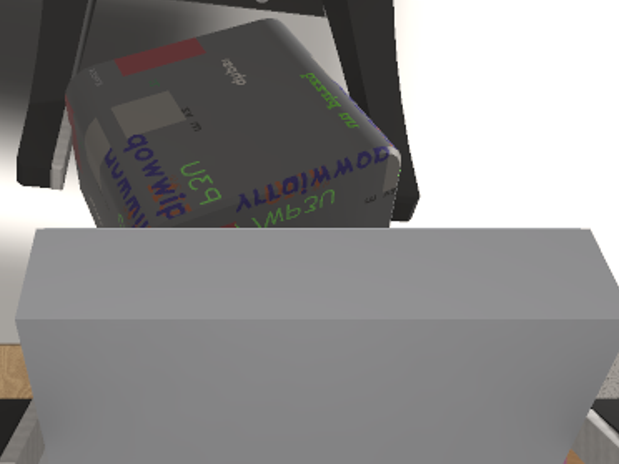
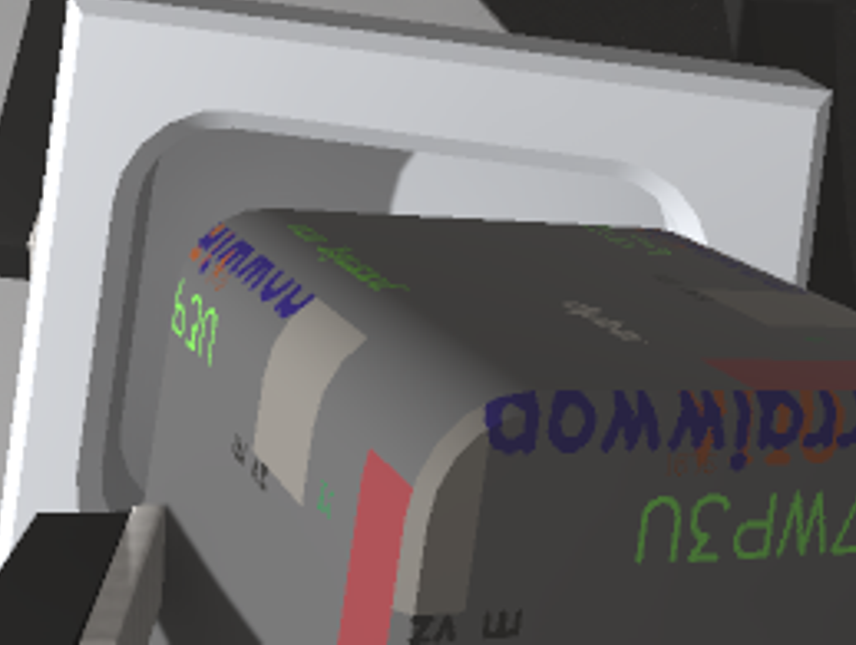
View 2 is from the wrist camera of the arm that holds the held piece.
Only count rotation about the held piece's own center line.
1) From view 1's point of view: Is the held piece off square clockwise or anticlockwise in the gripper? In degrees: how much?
Anticlockwise, 9 deg
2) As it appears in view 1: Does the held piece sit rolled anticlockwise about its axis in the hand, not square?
Yes
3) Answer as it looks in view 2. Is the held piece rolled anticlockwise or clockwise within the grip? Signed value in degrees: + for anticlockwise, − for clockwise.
-9
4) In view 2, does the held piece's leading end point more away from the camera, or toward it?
Away
